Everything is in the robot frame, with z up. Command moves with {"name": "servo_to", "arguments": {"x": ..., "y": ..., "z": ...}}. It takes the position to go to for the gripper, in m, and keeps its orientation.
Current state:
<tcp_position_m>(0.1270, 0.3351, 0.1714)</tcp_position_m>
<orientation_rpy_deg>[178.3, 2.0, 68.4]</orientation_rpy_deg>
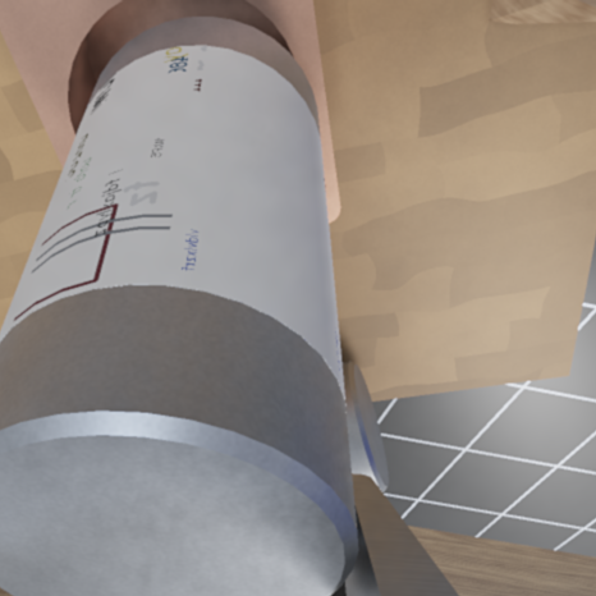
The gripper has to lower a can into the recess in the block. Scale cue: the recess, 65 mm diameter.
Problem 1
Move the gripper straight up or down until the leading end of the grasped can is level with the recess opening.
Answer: {"name": "servo_to", "arguments": {"x": 0.1270, "y": 0.3351, "z": 0.1620}}

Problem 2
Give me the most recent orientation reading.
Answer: [178.3, 2.0, 68.4]

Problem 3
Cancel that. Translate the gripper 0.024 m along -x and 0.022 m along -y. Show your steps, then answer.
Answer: Now at (0.1270, 0.3351, 0.1714)
Move by (-0.0240, -0.0220, 0.0000)
x: 0.1270 - 0.0240 = 0.1030
y: 0.3351 - 0.0220 = 0.3131
z: 0.1714 + 0.0000 = 0.1714
Answer: {"name": "servo_to", "arguments": {"x": 0.1030, "y": 0.3131, "z": 0.1714}}
